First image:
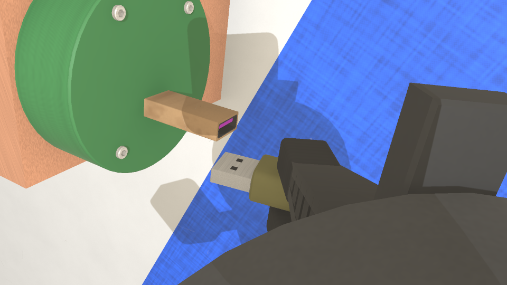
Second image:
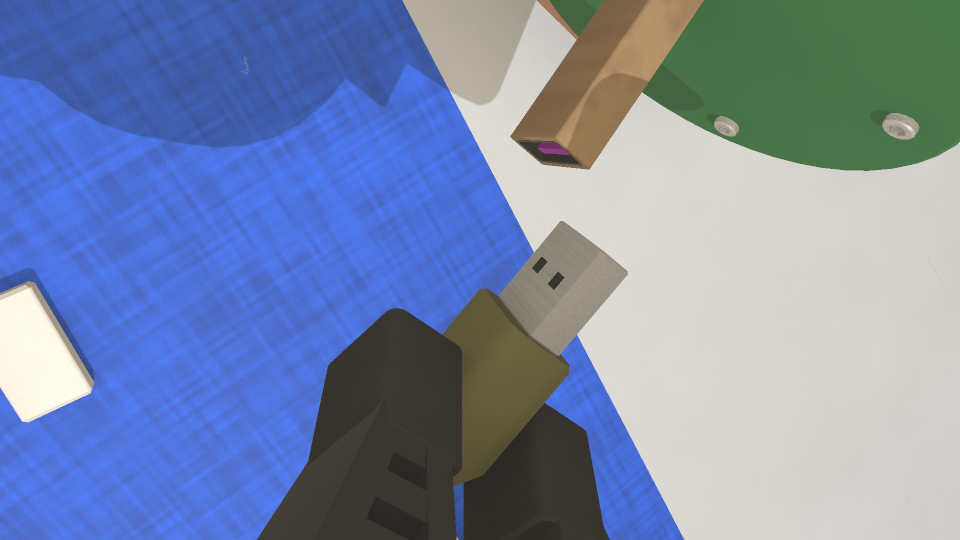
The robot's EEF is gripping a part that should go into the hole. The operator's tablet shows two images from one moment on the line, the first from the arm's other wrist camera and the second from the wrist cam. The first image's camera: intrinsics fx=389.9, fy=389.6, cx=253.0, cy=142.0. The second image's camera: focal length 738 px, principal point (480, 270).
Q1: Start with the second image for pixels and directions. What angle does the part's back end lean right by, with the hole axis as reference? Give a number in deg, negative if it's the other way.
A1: -5
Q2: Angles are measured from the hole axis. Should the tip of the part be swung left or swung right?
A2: It should be swung left.
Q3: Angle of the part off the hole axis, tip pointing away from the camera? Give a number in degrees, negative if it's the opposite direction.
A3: -10
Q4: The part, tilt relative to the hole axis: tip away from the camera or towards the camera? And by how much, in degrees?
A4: Towards, 10 degrees
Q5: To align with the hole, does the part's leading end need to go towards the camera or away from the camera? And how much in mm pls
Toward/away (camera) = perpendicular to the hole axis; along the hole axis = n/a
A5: Away, 24 mm
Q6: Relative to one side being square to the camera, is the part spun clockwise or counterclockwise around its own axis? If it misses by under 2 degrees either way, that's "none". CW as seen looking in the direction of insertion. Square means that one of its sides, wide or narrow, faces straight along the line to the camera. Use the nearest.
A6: Clockwise
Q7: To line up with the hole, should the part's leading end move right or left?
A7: Left
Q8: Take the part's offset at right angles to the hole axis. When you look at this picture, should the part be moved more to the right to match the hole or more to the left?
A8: left
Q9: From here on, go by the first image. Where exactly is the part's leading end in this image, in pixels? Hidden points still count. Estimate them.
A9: (217, 166)
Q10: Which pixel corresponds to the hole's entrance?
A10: (227, 126)
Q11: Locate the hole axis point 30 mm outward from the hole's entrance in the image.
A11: (304, 151)
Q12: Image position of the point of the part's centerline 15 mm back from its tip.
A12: (266, 178)
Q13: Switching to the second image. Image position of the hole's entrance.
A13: (548, 152)
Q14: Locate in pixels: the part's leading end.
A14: (593, 244)
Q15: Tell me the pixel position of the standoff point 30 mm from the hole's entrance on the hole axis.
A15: (432, 321)
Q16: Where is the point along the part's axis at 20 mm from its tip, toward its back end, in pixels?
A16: (481, 378)
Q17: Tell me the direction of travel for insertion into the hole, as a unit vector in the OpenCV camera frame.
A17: [0.56, -0.82, 0.08]
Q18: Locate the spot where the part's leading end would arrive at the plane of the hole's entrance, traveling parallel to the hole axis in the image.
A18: (652, 156)
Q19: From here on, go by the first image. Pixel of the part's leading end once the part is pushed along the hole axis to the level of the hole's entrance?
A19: (183, 153)
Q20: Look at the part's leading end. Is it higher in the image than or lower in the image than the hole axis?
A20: Lower
